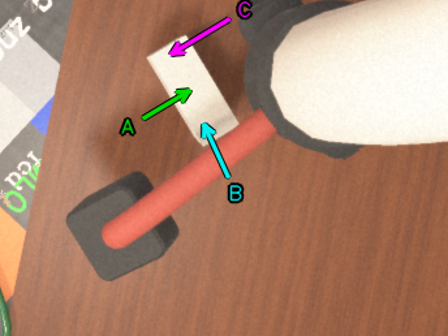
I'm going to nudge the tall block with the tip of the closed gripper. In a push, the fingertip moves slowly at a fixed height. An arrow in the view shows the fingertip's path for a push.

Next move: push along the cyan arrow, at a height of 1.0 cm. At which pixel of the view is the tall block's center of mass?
(190, 88)

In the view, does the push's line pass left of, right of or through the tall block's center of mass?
Through it

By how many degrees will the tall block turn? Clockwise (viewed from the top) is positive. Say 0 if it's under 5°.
0
